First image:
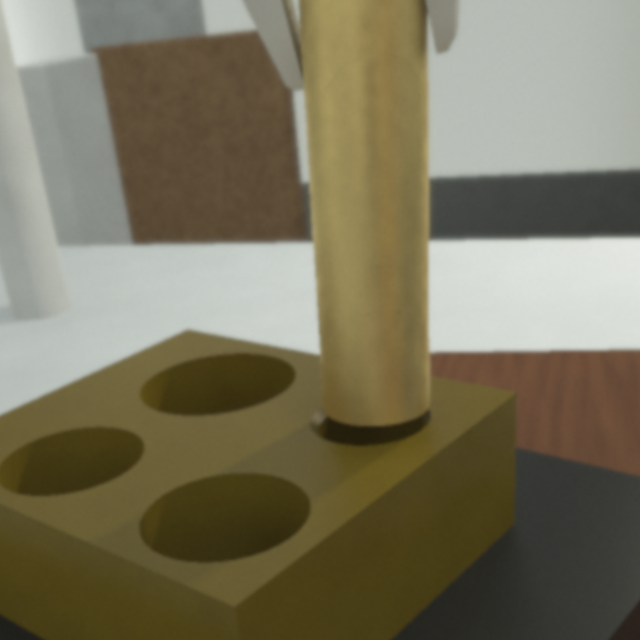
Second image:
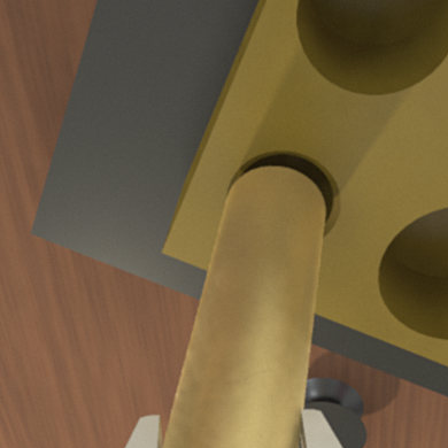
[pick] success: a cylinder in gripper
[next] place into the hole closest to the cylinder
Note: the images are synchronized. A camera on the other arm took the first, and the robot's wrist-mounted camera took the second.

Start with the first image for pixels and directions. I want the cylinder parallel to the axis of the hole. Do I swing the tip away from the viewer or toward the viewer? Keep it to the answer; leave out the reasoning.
Away
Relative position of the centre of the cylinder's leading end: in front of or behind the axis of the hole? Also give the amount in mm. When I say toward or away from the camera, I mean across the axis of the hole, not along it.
In front, 0.4 mm
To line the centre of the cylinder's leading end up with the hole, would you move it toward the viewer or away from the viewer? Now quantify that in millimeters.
Away, 0.4 mm
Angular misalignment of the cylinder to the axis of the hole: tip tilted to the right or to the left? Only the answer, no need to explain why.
Left
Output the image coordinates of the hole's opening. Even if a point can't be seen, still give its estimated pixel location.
(369, 418)
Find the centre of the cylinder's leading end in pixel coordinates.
(376, 404)
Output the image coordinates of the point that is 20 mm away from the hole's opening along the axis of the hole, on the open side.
(365, 347)
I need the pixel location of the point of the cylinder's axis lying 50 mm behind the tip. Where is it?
(369, 208)
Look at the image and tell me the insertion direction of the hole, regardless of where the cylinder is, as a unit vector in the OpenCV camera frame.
[0.11, 0.86, 0.49]
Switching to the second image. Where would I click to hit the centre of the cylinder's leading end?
(275, 210)
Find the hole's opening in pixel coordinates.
(283, 202)
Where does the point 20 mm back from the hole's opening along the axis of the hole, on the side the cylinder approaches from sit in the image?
(277, 242)
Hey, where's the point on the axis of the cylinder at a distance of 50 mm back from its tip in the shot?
(253, 328)
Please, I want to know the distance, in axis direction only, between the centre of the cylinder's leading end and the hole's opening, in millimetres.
4.0 mm
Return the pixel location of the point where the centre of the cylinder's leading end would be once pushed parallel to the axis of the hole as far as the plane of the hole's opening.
(276, 202)
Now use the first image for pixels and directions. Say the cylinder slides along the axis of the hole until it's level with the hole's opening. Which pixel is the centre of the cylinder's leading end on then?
(376, 418)
